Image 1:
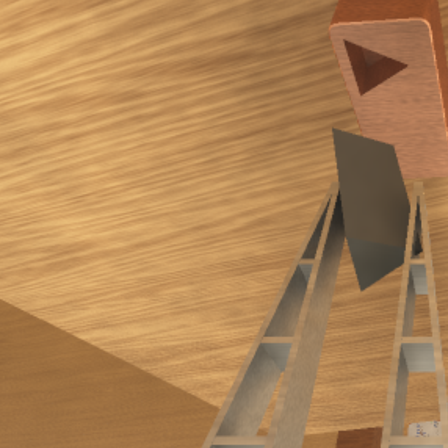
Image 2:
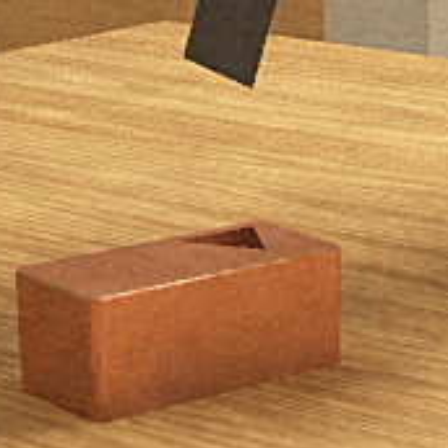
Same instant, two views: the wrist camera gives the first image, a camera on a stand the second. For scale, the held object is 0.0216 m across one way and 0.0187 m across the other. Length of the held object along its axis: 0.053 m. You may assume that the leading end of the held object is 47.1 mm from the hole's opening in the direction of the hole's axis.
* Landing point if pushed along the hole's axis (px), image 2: [232, 240]
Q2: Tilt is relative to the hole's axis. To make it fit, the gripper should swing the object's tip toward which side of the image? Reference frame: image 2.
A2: Right
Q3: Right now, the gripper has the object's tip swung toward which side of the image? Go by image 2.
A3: Left
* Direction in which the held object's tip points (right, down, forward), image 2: [-0.29, 0.81, 0.52]
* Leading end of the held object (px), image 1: [357, 151]
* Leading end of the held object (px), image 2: [228, 69]
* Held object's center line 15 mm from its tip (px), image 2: [242, 16]
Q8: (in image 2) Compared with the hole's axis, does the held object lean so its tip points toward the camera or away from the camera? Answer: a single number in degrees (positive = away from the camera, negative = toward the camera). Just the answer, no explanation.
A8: +9
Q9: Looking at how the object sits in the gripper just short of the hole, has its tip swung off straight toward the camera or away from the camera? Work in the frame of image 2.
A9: Its tip has swung 9° away from the camera.
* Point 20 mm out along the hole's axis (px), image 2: [230, 167]
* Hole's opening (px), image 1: [371, 67]
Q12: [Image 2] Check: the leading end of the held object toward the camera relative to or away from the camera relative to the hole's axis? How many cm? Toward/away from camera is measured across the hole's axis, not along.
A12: Toward, 0.2 cm
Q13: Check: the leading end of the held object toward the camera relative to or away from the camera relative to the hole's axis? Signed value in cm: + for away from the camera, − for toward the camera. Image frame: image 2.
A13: -0.2
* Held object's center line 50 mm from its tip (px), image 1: [375, 253]
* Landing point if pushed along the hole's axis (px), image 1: [375, 70]
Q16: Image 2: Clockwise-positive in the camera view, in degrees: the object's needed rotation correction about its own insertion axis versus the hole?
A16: -4°
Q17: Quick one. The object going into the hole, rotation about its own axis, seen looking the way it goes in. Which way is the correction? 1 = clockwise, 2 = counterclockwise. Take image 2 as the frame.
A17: 2
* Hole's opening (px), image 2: [232, 238]
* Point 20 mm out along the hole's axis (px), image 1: [363, 99]
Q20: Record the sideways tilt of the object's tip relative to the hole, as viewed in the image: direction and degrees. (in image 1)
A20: Left, 12°
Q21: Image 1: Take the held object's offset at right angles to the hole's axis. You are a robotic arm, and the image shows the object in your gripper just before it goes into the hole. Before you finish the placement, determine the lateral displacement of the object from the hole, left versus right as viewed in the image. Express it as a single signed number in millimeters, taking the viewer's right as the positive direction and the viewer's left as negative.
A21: +2 mm
